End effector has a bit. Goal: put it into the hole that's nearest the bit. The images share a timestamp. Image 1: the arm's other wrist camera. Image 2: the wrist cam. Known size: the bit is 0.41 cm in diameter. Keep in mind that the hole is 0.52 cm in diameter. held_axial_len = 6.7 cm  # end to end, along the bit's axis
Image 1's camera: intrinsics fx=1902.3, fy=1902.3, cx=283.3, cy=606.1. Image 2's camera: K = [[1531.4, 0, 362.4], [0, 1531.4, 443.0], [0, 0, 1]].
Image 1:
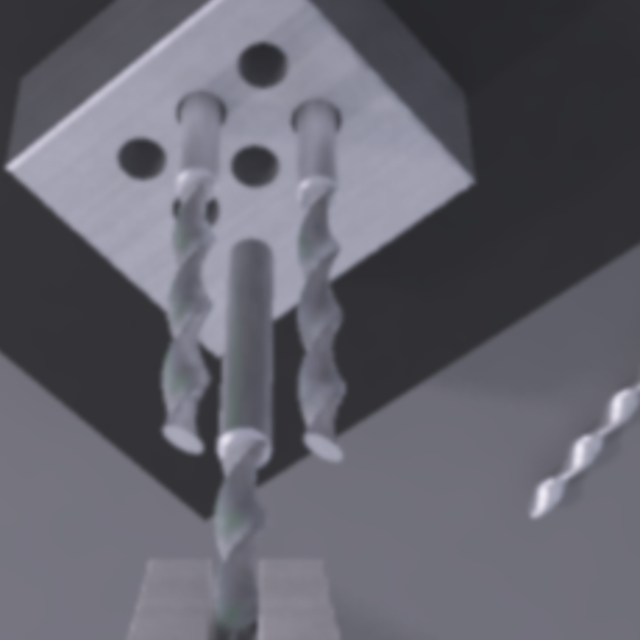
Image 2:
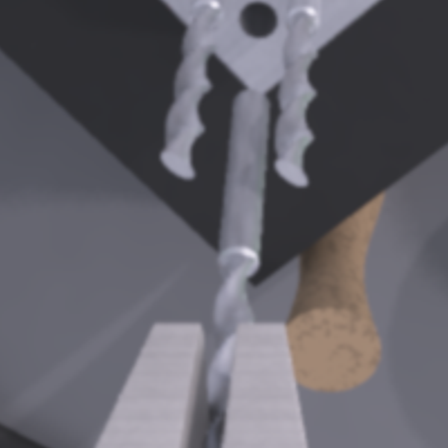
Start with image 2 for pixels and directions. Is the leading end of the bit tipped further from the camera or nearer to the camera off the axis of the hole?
Nearer

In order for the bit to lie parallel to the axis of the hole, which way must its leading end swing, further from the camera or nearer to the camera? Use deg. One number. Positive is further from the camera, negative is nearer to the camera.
6

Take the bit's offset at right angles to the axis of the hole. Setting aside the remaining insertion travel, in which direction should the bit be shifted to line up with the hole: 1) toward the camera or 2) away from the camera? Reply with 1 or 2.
2

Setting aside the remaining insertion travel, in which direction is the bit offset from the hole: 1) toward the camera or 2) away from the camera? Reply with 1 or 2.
1

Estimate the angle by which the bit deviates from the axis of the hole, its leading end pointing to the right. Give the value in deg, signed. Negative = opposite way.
-1
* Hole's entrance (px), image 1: (263, 65)
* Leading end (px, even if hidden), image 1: (251, 256)
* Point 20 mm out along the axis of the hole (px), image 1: (261, 178)
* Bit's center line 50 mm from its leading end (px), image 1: (238, 618)
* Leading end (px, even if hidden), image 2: (251, 103)
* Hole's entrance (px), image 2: (258, 20)
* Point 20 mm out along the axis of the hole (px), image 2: (249, 88)
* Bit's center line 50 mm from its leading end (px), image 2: (226, 398)
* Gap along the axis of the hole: 28.7 mm
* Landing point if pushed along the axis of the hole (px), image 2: (264, 2)
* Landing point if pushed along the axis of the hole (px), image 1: (254, 87)

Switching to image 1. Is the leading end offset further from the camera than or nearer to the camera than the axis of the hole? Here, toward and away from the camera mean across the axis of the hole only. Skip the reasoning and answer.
Further

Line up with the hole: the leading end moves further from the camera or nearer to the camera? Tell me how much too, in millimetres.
Nearer, 2.5 mm
